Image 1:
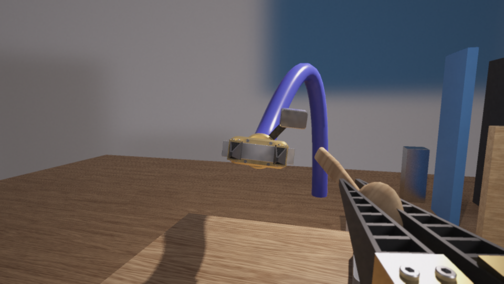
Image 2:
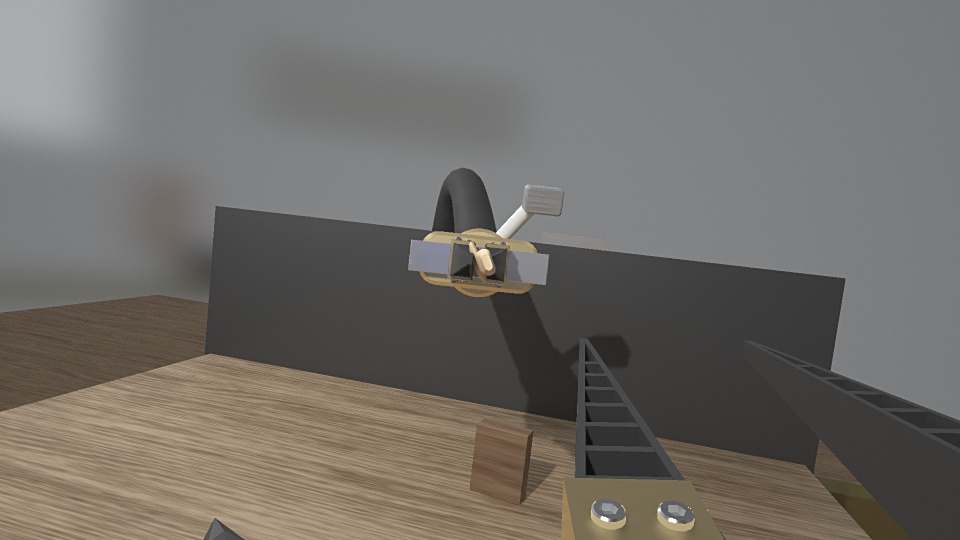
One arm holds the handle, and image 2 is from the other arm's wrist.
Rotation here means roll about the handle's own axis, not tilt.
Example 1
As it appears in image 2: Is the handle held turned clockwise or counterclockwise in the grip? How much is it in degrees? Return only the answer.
Counterclockwise, 26°

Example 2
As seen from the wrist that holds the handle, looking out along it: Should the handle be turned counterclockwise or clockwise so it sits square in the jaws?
Counterclockwise
